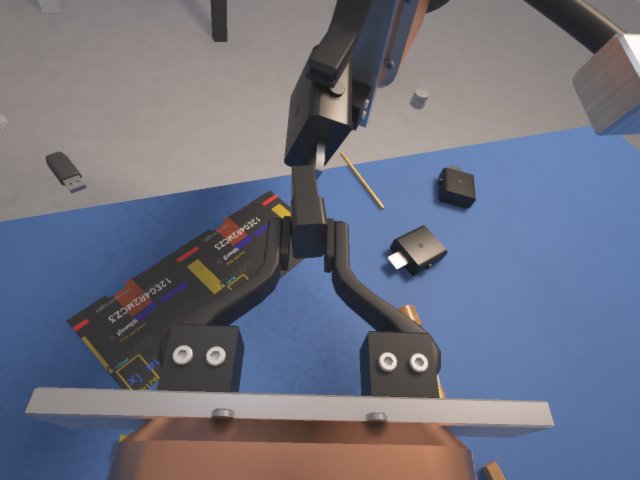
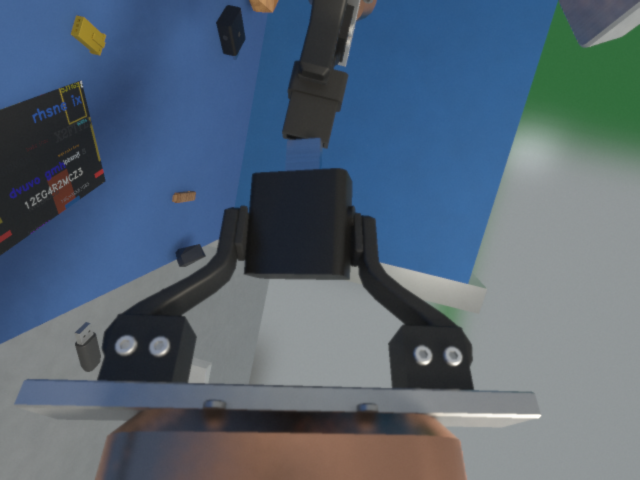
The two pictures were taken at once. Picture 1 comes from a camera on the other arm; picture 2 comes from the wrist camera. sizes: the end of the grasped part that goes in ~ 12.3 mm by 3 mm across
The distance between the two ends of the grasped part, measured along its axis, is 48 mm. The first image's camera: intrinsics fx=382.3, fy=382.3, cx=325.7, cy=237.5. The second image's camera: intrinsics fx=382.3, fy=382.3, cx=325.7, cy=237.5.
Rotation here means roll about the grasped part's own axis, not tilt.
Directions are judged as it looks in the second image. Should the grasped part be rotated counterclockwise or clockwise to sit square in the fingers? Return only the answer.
Clockwise
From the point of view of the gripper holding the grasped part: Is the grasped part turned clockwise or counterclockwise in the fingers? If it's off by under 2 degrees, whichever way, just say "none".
Counterclockwise
